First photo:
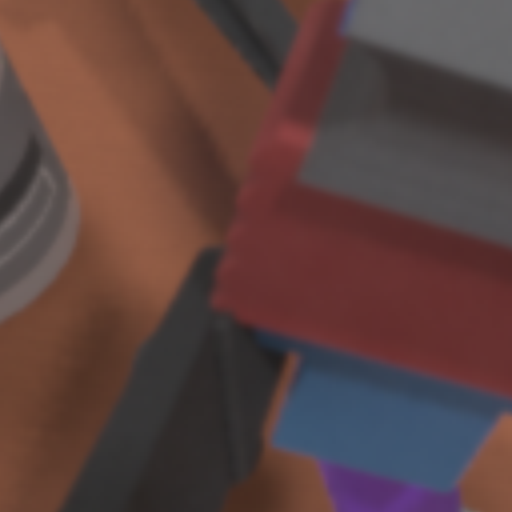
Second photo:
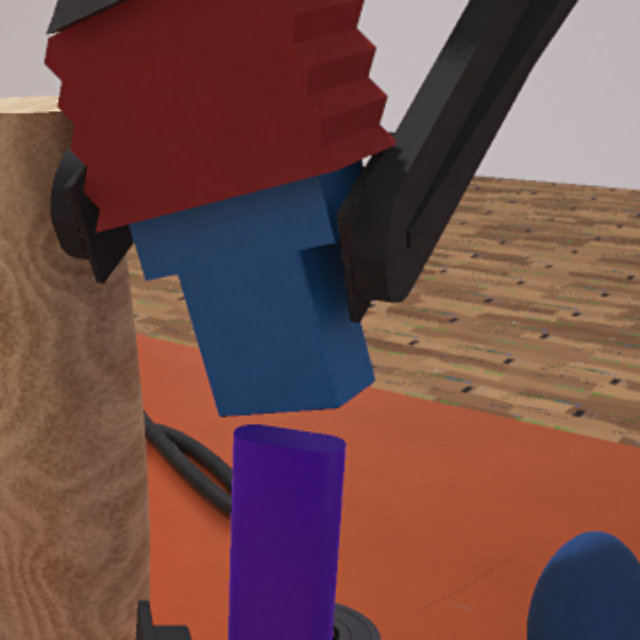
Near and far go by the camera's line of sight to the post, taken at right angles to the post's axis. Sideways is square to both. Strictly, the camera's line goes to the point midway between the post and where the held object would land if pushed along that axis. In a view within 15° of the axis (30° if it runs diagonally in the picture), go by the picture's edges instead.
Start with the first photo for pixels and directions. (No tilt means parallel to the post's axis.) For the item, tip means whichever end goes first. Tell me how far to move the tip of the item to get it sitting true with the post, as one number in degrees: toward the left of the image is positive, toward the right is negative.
-17.4°
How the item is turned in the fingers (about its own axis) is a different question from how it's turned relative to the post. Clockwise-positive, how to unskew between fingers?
-7.6°
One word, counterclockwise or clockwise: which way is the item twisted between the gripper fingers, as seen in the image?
clockwise
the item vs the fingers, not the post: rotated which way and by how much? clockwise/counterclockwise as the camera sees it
clockwise, 7.6°
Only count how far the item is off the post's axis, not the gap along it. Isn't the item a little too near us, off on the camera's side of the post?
Yes
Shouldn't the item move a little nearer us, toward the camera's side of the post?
No
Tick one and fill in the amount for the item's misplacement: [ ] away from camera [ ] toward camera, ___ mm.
Toward camera, 3 mm
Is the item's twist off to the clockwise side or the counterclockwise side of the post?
clockwise
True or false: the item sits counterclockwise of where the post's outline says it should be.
False.
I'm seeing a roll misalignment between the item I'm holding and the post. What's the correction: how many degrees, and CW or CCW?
15.0° CCW
